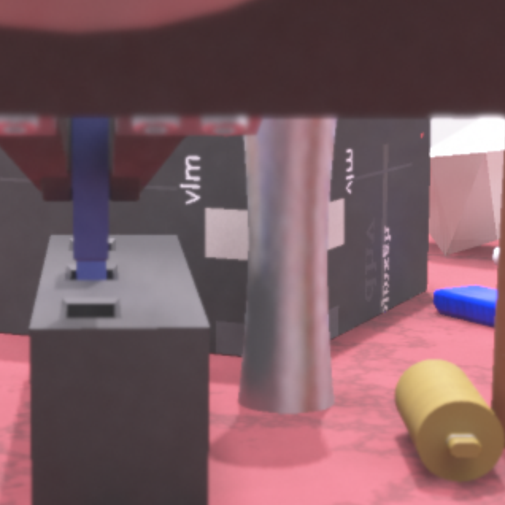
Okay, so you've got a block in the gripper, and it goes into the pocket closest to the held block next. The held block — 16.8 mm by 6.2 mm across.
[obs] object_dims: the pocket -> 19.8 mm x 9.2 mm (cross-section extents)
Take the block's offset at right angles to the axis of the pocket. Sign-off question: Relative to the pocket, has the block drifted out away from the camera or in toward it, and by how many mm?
In toward the camera, 10.7 mm
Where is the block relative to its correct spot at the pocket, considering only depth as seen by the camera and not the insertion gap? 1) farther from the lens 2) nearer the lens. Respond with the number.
2
